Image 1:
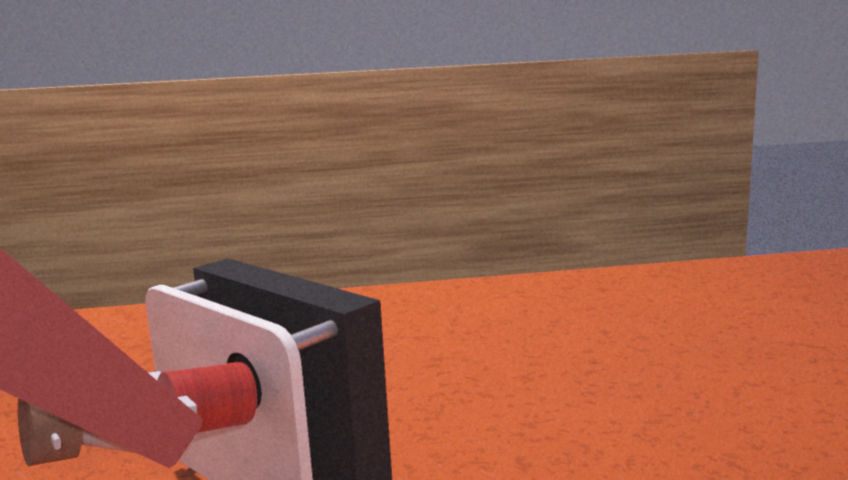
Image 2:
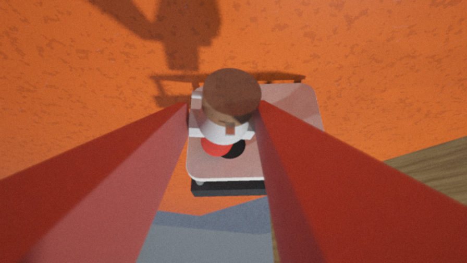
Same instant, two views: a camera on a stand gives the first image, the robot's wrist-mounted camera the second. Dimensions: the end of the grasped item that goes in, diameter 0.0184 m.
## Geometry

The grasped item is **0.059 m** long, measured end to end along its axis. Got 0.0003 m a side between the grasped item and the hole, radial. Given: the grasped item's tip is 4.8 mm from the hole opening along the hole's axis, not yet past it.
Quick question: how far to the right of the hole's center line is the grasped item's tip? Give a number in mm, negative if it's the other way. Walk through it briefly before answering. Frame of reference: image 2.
Leading end at (216,141), hole at (229,144)
Gap along the axis ≈ 4.8 mm
Pushed straight in, it lands at (217,145)
Its miss has a component of 12.8 px to the left
Scale that way ≈ 1.67 px/mm
Offset = 12.8 / 1.67 = 7.7 mm
Final answer: -7.7

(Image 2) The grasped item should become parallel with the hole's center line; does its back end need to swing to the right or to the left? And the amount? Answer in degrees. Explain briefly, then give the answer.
Leading end at (216,141)
50 mm back along its center line: (229,102)
If it were straight, that would be at (205,84)
The difference has a component of 20.8 px to the right
At about 2.52 px/mm, that's 20.8 / 2.52 = 8.3 mm
Its back end leans asin(8.3 / 50) = 10° that way, so its leading end points to the left
Final answer: left, 10°

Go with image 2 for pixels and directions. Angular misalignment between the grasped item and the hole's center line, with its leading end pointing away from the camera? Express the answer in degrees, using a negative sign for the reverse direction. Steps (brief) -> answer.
Leading end at (216,141)
50 mm back along its center line: (229,102)
If it were straight, that would be at (205,84)
The difference has a component of 18.1 px nearer to the camera
At about 1.99 px/mm, that's 18.1 / 1.99 = 9.1 mm
Its back end leans asin(9.1 / 50) = 10° that way, so its leading end points further from the camera
Final answer: 10
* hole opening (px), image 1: (243,381)
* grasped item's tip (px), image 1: (244,392)
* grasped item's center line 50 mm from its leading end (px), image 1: (63,420)
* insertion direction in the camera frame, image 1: [0.68, -0.23, 0.70]
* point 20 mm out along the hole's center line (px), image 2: (228,127)
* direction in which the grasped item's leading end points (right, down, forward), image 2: [-0.16, 0.35, 0.92]
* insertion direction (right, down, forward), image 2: [0.03, 0.49, 0.87]
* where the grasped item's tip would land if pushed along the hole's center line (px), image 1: (258,387)
